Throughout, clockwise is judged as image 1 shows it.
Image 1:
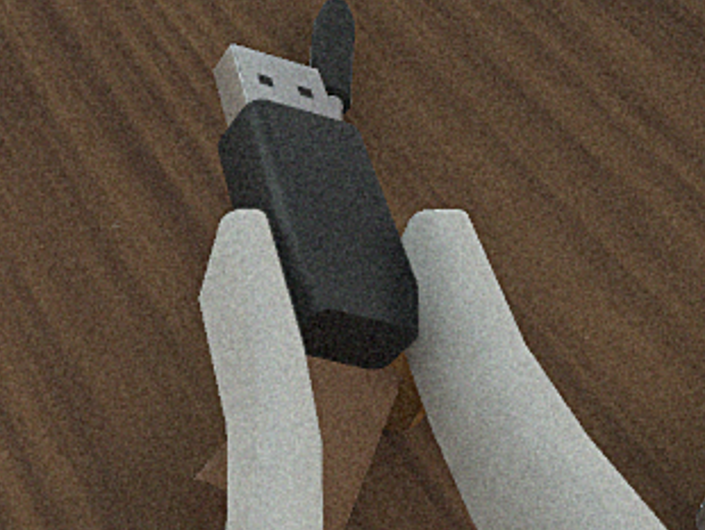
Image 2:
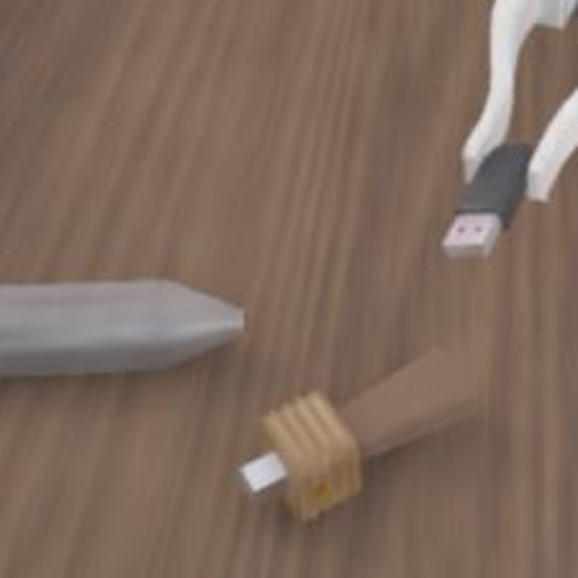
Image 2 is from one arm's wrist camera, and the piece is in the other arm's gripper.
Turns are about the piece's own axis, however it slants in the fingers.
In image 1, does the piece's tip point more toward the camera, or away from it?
Away

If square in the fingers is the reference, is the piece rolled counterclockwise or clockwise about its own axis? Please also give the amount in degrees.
19° clockwise
